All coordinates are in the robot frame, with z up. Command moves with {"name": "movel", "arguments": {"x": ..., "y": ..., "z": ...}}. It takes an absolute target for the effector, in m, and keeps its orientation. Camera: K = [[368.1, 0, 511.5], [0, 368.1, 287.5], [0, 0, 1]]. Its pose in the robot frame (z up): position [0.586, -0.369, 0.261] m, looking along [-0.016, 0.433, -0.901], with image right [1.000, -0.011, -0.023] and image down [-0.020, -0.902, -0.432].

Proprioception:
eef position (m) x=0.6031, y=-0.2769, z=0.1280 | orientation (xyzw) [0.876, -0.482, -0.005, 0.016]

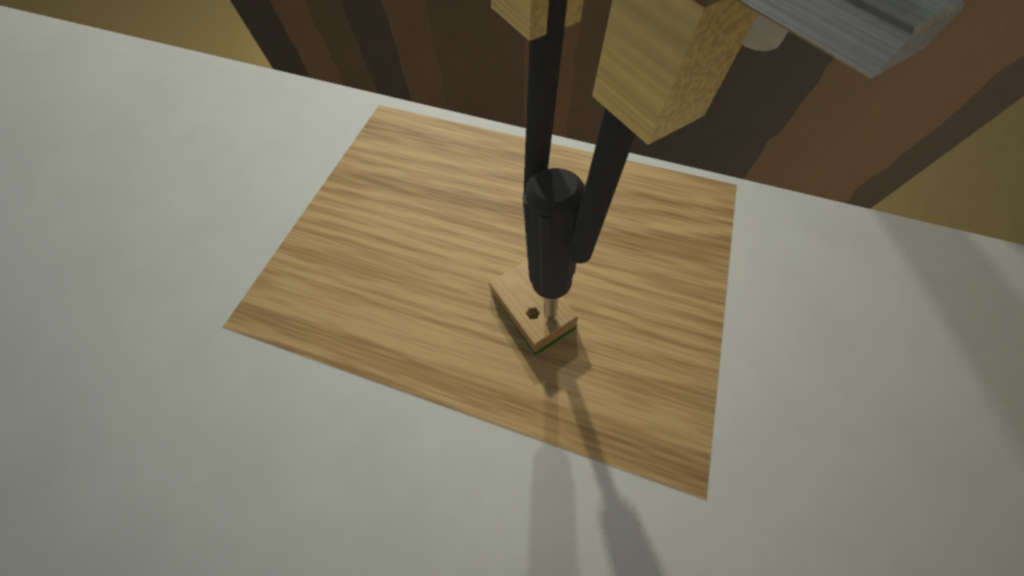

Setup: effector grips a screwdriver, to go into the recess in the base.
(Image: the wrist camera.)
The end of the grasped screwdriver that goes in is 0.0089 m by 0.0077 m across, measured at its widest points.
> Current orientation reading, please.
[0.876, -0.482, -0.005, 0.016]
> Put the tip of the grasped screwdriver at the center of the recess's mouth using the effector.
{"name": "movel", "arguments": {"x": 0.5918, "y": -0.2737, "z": 0.1248}}
